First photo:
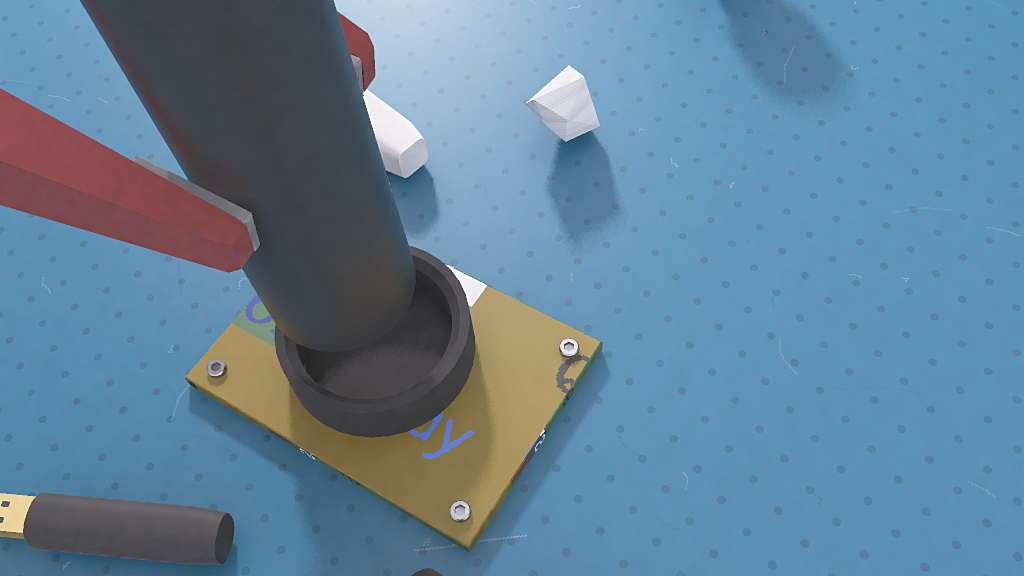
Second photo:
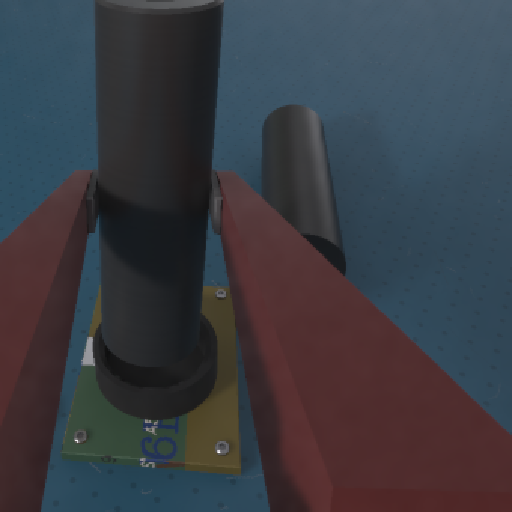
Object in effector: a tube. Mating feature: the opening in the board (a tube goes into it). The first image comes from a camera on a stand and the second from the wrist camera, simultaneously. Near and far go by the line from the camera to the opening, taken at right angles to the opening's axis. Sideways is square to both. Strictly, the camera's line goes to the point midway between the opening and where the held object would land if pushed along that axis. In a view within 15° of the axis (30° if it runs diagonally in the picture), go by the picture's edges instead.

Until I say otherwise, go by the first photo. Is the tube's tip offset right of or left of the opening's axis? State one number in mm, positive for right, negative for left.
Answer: -3
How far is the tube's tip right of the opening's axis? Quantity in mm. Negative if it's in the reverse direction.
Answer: -3
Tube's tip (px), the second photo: (150, 329)
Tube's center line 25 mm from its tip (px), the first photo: (313, 222)
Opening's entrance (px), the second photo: (154, 341)
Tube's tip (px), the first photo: (340, 282)
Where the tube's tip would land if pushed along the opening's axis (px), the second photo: (152, 355)
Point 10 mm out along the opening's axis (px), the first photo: (363, 300)
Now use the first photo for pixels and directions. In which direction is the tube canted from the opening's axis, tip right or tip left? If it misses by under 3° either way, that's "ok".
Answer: ok
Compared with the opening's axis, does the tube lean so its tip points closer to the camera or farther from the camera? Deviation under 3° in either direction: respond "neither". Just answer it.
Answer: Farther
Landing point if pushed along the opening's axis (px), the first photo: (351, 311)
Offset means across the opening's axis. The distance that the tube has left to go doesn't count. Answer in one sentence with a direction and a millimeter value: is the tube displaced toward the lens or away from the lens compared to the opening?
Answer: It is displaced 5 mm away from the lens.
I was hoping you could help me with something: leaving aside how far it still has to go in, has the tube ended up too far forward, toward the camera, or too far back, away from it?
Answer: back
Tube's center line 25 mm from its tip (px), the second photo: (152, 269)
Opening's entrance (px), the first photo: (371, 323)
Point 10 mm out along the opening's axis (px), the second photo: (153, 320)
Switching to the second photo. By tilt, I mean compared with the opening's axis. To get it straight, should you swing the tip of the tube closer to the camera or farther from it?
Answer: farther
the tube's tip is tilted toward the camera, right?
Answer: yes
